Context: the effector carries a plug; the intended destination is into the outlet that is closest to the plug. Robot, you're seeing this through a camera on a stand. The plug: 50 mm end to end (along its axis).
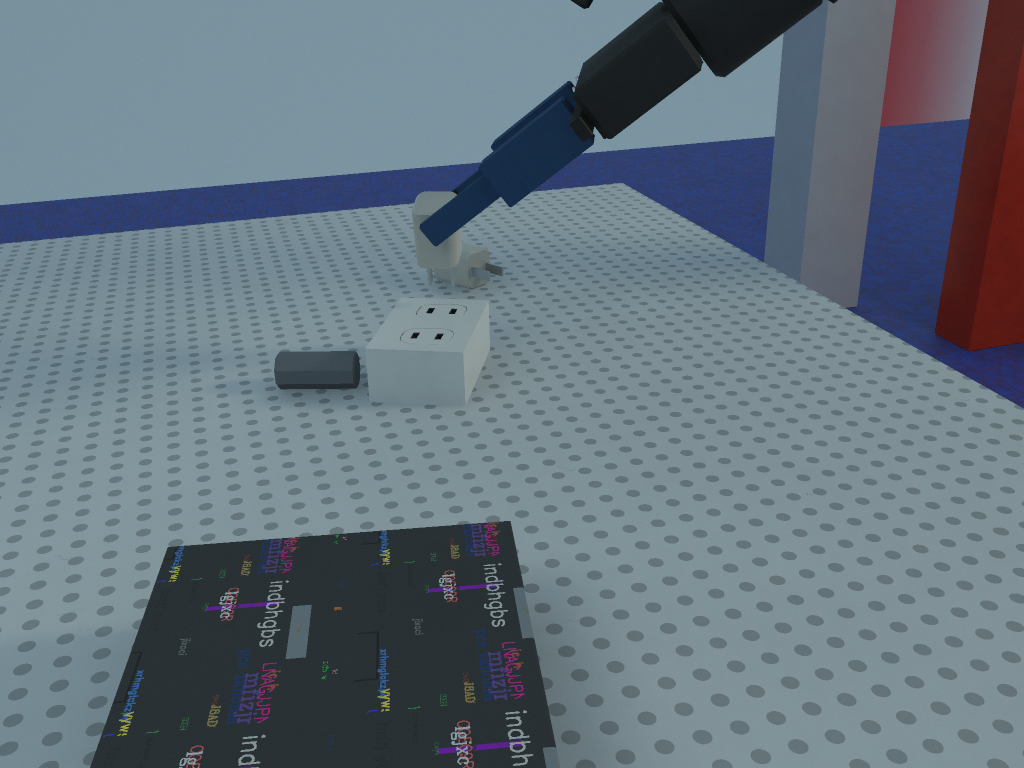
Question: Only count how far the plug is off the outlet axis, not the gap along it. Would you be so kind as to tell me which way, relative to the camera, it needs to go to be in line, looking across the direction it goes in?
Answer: Toward the camera

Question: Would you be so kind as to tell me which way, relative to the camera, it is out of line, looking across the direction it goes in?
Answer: Away from the camera

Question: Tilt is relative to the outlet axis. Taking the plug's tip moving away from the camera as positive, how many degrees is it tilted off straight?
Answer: 12°

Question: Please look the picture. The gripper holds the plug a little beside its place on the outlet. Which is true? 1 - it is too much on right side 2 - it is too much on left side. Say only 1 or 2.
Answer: 1

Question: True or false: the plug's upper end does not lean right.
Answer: true

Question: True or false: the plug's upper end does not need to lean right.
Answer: false
